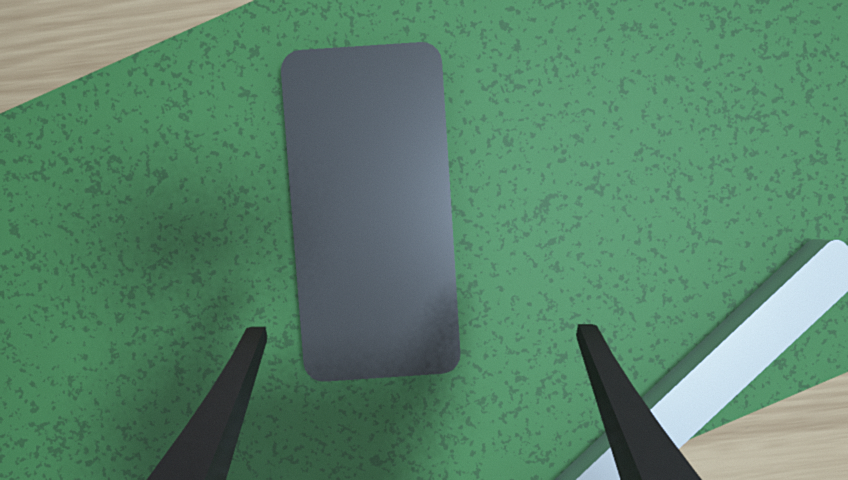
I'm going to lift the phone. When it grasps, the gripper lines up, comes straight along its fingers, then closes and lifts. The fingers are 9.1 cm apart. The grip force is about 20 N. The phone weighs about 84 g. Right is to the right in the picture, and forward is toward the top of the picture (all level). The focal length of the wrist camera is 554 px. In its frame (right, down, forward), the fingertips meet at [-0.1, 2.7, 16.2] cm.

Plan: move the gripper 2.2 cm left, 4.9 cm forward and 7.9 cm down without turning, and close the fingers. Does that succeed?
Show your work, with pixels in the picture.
Open fingertips: [266, 179] and [477, 178]
Their height above the table: 2.6 cm
Way in: clear.
Between the pads: nothing. They close 1.8 cm short of it.
Answer: No

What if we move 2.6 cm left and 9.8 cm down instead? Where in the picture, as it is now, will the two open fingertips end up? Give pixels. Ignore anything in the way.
[269, 286] and [463, 285]
